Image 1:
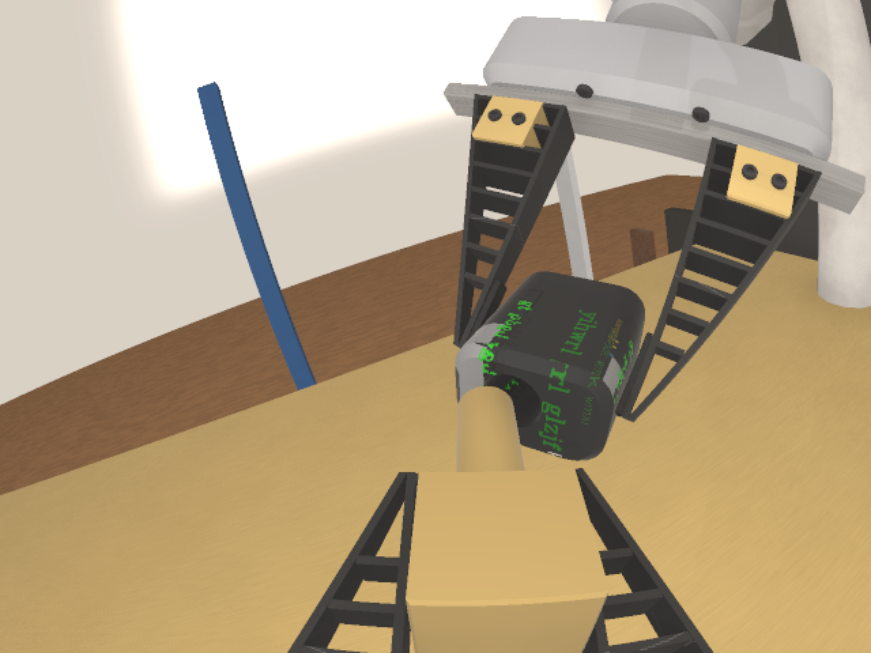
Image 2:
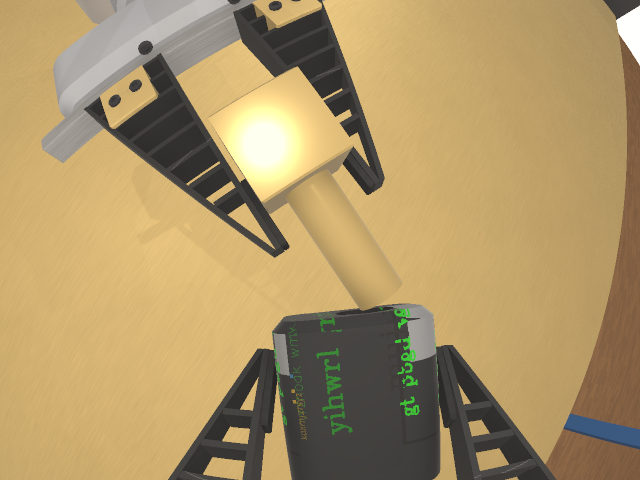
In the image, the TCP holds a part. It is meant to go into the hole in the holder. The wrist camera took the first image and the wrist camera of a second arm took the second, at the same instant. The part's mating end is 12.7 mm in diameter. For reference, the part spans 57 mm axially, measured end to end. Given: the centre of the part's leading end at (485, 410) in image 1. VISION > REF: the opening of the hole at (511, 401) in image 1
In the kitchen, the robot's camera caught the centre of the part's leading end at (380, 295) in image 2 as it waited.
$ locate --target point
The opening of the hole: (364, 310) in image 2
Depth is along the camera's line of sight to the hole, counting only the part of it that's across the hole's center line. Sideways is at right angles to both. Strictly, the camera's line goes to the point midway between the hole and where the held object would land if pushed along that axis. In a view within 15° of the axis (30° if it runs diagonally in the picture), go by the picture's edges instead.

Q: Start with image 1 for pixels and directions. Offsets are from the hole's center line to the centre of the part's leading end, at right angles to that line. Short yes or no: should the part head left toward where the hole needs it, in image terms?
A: No
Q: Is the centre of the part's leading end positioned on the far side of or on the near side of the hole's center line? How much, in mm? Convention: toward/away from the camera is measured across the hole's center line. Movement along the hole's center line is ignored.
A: far side, 3.6 mm
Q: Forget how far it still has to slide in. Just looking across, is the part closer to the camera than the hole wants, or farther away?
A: farther away
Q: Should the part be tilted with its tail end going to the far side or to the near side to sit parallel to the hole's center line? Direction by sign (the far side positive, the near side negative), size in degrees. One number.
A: 20
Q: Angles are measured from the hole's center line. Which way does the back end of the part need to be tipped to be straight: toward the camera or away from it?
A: The back end needs to be tipped away from the camera.
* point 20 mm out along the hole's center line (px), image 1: (469, 461)
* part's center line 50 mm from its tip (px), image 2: (269, 129)
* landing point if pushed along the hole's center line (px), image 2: (382, 308)
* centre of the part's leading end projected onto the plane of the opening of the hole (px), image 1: (491, 401)
